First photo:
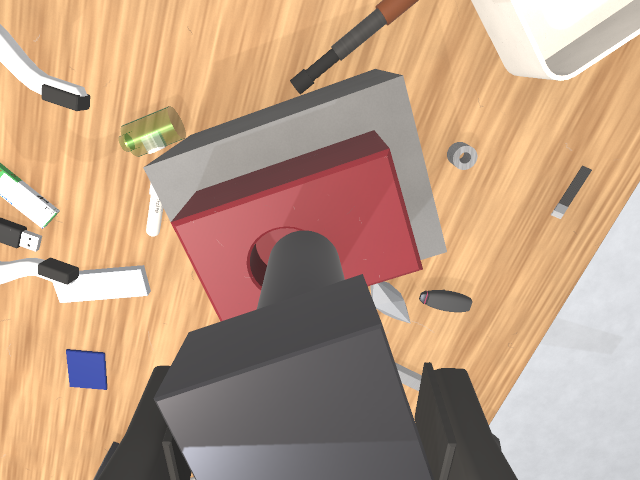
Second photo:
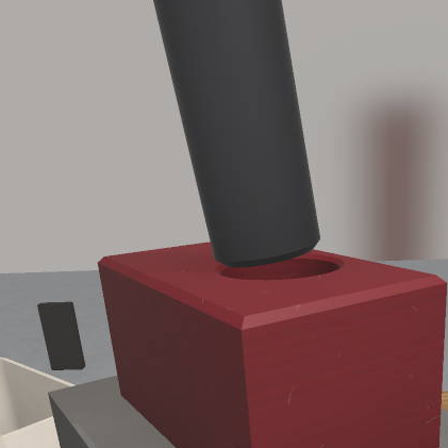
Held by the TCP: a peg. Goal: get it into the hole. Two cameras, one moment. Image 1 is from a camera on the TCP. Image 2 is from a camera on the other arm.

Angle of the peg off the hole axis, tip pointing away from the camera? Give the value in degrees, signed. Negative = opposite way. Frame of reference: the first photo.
8

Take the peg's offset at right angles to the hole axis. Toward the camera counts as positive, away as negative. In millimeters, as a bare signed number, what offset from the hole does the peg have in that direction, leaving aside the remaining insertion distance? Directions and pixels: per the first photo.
1.8

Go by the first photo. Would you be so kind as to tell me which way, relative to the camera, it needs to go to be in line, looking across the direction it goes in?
Away from the camera
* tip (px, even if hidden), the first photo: [304, 263]
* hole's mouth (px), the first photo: [287, 264]
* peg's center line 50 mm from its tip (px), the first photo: [304, 315]
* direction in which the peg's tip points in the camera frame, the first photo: [-0.04, -0.26, 0.96]
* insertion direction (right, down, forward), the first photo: [-0.02, -0.39, 0.92]
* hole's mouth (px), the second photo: [279, 265]
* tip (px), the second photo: [268, 254]
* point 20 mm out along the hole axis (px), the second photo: [274, 185]
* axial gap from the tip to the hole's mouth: 1.8 mm
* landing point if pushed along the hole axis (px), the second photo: [269, 261]
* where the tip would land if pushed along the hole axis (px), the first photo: [304, 261]

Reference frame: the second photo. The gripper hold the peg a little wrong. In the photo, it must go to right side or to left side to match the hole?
Right side

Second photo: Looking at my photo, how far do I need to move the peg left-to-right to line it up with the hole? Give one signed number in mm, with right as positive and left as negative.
+2.7 mm
